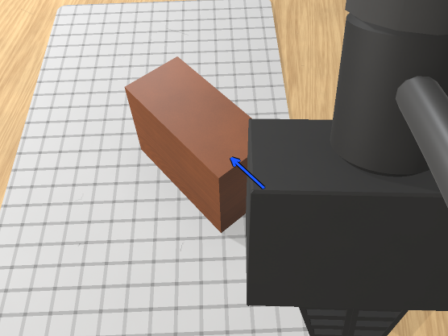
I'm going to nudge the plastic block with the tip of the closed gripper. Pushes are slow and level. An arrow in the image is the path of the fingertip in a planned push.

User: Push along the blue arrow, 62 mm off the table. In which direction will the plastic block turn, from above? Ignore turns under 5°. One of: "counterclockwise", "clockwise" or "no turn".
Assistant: no turn
